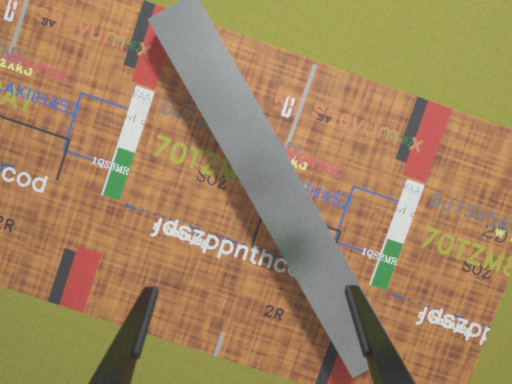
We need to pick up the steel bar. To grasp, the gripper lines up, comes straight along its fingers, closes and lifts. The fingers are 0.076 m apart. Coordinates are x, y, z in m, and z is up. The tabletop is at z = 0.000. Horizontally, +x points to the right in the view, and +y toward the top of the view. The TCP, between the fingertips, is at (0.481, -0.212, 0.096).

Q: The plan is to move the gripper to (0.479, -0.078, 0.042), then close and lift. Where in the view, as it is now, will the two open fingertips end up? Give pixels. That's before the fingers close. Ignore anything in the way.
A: (178, 14) and (317, 15)

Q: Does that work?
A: No.

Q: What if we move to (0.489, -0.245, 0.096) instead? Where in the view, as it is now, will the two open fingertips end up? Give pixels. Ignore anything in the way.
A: (179, 368) and (362, 366)
